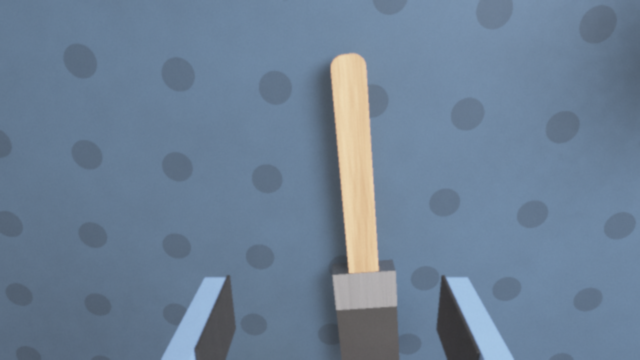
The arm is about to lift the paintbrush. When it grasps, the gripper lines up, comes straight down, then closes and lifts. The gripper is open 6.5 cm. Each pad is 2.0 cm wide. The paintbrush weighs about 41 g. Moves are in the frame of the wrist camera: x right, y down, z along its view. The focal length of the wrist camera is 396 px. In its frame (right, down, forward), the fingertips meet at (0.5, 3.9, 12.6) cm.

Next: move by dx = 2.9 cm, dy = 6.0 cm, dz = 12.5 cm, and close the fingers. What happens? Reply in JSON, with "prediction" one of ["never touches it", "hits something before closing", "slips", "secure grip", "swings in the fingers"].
{"prediction": "never touches it"}
